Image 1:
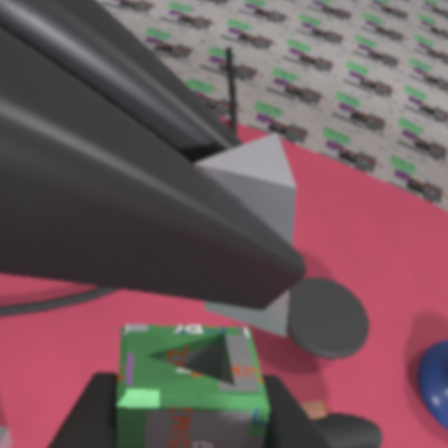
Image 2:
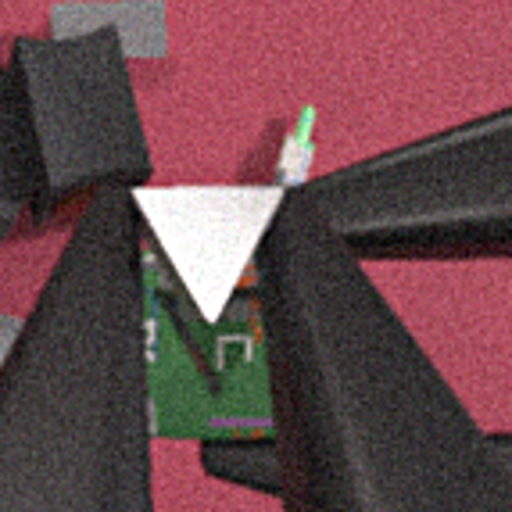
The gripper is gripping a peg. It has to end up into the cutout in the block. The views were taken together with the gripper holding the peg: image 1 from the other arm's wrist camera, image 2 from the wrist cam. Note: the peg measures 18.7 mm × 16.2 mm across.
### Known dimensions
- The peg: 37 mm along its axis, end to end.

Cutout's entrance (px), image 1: [202, 356]
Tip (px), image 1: [254, 306]
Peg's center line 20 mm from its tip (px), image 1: [255, 234]
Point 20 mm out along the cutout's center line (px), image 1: [208, 276]
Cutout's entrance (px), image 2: [214, 324]
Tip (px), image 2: [188, 248]
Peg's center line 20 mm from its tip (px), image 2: [199, 241]
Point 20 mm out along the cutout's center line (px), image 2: [190, 310]
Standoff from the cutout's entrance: 12.3 mm
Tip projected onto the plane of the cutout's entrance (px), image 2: [203, 261]
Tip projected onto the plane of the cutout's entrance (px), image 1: [247, 353]
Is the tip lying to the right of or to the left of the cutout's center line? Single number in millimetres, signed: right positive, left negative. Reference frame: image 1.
10.1
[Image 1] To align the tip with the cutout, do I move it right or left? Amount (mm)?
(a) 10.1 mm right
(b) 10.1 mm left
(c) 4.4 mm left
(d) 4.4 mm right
b
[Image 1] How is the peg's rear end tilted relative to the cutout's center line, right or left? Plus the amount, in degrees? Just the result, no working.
5° left
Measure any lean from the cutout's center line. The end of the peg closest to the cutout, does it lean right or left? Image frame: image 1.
It leans right.
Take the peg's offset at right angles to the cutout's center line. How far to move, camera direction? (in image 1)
3.5 mm toward the camera.
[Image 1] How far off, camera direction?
3.5 mm too far from the camera.
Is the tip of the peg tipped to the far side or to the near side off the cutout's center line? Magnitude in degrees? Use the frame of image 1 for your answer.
16° to the far side
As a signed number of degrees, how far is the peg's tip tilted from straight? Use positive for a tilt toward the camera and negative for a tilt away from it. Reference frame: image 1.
-16°
